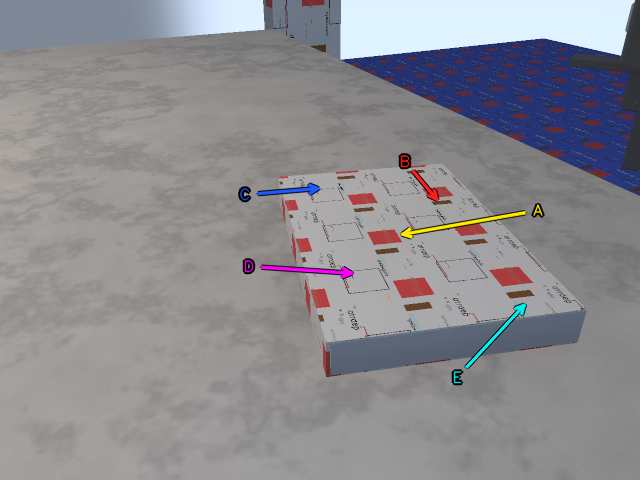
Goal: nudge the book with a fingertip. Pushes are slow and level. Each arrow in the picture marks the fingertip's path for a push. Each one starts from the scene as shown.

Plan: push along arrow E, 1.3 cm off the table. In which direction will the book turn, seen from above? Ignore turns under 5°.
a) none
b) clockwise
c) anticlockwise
c

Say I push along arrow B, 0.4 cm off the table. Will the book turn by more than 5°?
Yes.

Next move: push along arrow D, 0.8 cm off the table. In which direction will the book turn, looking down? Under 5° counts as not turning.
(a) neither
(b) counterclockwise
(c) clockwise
b

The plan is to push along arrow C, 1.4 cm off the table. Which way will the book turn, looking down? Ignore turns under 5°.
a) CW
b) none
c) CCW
a
